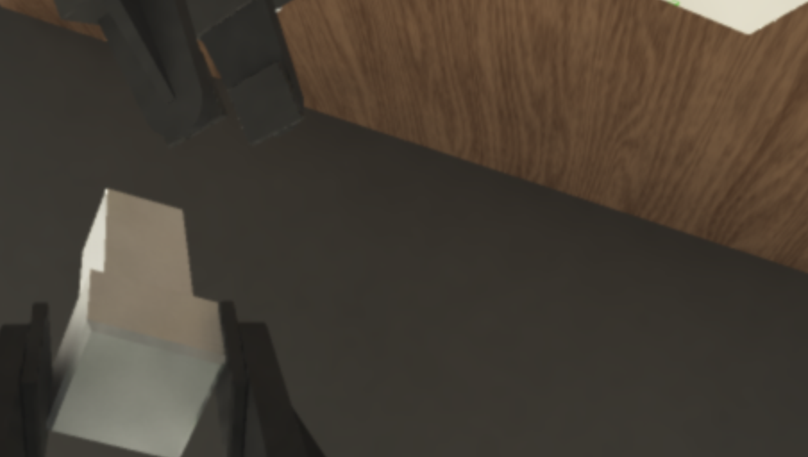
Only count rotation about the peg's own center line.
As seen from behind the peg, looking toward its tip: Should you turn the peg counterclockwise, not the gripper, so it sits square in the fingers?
yes
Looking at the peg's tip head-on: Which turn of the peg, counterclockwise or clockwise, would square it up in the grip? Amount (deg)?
clockwise, 19°
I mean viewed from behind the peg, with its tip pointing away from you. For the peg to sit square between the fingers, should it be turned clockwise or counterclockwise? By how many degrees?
counterclockwise, 19°
